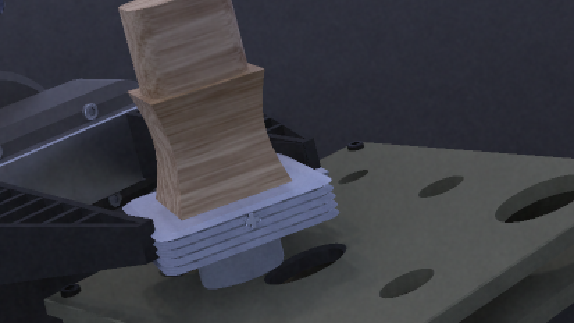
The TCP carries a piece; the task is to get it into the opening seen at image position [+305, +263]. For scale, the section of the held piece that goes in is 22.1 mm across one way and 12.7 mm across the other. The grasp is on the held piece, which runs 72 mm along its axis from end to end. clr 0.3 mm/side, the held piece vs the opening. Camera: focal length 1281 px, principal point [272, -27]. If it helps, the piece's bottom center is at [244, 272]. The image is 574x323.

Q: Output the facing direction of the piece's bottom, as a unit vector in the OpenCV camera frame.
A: [0.24, 0.96, 0.13]
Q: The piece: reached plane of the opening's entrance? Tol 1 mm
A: yes
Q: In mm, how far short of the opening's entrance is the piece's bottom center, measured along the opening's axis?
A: 0.2 mm
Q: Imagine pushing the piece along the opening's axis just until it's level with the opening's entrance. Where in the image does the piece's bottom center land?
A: [244, 273]
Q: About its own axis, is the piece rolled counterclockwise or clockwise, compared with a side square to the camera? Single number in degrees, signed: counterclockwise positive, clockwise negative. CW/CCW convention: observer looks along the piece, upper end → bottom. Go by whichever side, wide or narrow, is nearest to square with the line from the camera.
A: 14
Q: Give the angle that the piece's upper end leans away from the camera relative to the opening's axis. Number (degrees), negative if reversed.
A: 0
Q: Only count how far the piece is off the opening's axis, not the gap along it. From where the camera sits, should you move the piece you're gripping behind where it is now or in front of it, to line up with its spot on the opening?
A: In front
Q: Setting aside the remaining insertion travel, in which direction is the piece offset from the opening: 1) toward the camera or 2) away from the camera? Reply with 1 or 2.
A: 2
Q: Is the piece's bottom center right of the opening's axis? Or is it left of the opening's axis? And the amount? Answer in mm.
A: left, 15.4 mm
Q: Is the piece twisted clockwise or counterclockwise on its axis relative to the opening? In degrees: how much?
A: clockwise, 20°
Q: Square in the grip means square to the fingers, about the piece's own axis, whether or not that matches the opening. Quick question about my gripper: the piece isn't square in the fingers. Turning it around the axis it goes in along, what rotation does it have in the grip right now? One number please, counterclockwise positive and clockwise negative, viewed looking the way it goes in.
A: -22°
